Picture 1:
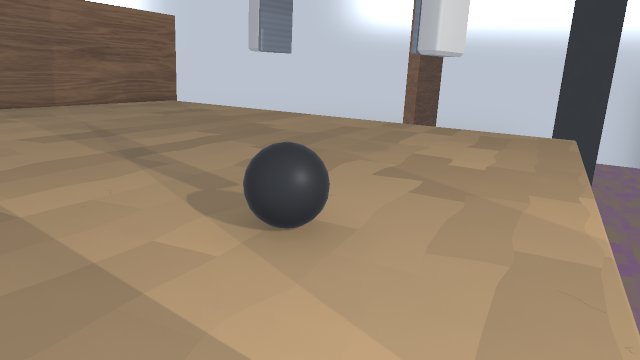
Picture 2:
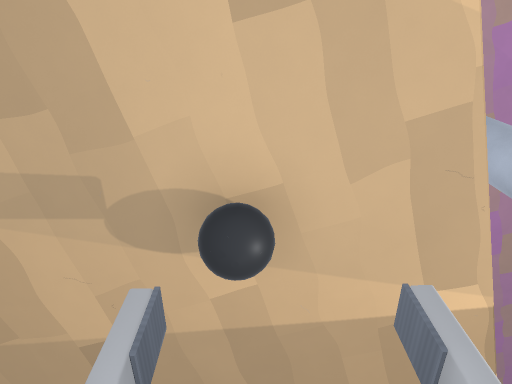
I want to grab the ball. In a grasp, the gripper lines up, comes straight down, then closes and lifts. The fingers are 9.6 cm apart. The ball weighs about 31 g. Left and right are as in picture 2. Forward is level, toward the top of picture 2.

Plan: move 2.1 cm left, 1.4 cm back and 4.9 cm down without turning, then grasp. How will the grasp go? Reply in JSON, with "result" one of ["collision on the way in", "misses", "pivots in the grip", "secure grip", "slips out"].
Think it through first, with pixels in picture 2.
Open fingertips: [149, 262] and [322, 260]
Their height above the table: 4.4 cm
Way in: clear.
The fingers overlap it by 0.3 cm from their tips.
They meet a corner or a slope.
That's too steep for friction to hold.
Answer: {"result": "slips out"}

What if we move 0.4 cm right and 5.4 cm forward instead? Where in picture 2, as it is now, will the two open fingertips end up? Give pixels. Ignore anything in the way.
[157, 188] and [434, 185]

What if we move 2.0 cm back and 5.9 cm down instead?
[190, 261] and [354, 259]

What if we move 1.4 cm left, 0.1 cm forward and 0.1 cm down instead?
[129, 302] and [362, 299]

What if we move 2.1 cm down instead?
[174, 275] and [380, 273]
